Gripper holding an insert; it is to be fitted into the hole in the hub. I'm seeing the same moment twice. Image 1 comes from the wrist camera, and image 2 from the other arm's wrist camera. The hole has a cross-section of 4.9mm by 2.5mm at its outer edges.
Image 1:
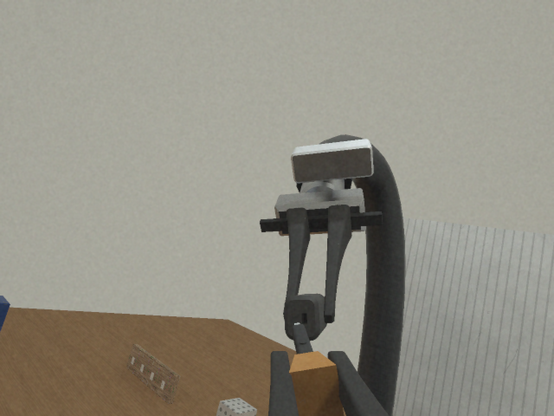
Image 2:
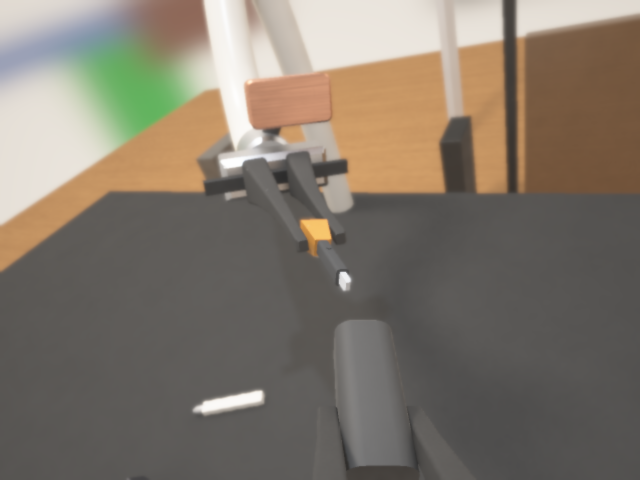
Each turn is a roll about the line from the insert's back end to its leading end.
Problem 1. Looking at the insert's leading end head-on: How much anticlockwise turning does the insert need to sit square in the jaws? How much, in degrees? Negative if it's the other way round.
9
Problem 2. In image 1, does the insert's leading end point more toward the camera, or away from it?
away
